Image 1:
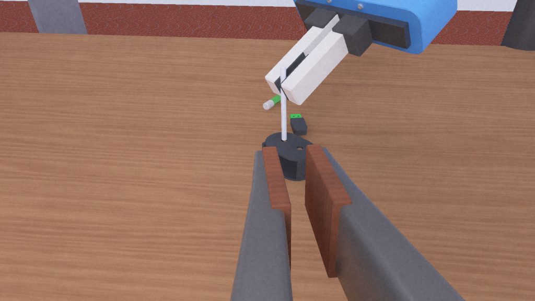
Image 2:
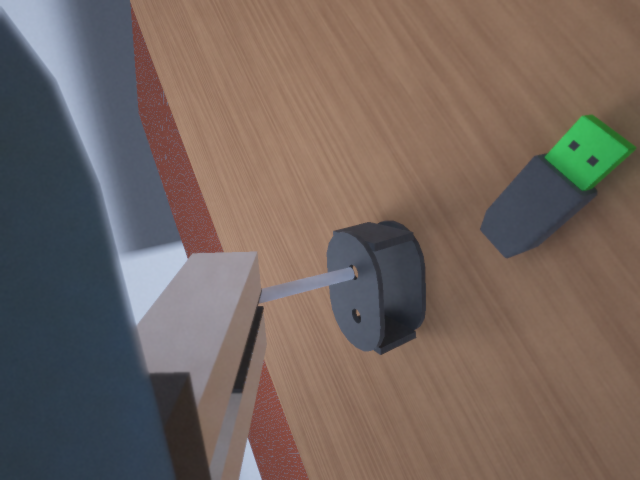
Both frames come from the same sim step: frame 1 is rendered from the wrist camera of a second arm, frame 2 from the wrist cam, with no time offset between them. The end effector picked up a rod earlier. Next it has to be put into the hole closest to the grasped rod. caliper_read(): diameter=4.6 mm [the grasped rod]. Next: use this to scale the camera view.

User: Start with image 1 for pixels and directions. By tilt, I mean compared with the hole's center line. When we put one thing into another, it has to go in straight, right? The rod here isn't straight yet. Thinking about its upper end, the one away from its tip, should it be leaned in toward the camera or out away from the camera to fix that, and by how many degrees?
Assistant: In toward the camera, 2.9 degrees.
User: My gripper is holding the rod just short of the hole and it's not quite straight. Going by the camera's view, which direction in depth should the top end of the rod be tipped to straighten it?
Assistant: Toward the camera
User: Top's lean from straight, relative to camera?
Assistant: 2.9° away from the camera.
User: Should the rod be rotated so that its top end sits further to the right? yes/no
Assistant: yes
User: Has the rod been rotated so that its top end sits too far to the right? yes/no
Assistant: no
